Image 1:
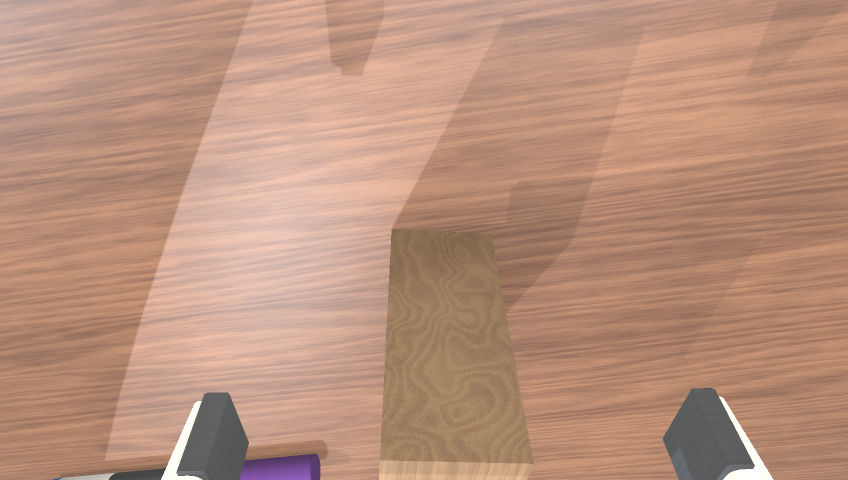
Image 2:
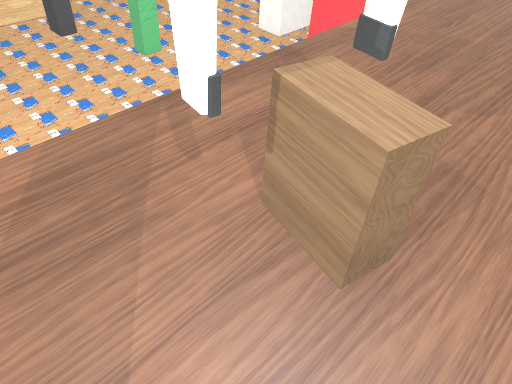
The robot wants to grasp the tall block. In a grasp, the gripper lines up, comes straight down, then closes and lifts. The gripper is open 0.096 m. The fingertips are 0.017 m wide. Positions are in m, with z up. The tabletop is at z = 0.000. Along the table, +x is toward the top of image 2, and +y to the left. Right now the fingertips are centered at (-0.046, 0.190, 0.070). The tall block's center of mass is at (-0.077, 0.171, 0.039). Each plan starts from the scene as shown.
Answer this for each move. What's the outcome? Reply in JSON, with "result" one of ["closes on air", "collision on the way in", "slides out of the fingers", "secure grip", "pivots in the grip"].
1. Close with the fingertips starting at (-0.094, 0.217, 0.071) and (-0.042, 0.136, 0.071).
{"result": "secure grip"}
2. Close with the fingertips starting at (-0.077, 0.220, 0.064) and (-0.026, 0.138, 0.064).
{"result": "secure grip"}
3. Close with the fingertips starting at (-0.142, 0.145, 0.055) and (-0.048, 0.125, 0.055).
{"result": "slides out of the fingers"}
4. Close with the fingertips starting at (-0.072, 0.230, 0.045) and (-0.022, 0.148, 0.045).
{"result": "secure grip"}
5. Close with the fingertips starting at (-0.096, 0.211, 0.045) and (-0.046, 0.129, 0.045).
{"result": "secure grip"}
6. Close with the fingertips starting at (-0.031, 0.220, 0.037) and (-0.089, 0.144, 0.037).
{"result": "collision on the way in"}
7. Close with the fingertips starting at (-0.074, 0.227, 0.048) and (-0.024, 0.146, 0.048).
{"result": "secure grip"}
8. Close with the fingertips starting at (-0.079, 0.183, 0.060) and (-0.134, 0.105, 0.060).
{"result": "collision on the way in"}
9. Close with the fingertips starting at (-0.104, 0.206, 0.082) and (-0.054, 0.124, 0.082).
{"result": "closes on air"}
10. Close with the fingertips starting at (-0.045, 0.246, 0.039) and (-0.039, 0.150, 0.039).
{"result": "slides out of the fingers"}
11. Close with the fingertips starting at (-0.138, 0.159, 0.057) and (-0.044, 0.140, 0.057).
{"result": "slides out of the fingers"}
